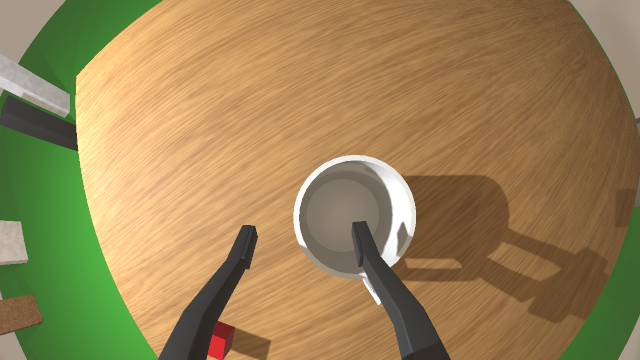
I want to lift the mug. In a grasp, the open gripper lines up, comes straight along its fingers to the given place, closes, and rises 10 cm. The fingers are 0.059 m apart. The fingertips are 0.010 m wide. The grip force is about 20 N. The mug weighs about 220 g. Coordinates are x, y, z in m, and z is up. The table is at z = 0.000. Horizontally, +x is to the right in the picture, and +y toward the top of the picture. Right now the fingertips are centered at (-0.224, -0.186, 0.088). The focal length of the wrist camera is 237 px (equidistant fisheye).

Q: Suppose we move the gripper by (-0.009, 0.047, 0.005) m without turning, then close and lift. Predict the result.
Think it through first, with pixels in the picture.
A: Open fingertips: (242, 155) and (336, 150)
Their height above the table: 0.093 m
Way in: clear.
Between the pads: nothing. They close 0.004 m to the side of it.
Answer: The fingers miss it, and close on air.

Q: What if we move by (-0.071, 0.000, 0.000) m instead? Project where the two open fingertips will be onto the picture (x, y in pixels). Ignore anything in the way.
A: (165, 224) and (238, 226)

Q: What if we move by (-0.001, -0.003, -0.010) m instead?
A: (258, 234) and (347, 232)

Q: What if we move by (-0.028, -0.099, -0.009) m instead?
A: (230, 352) and (307, 357)

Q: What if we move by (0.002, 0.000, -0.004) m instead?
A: (261, 230) and (353, 227)
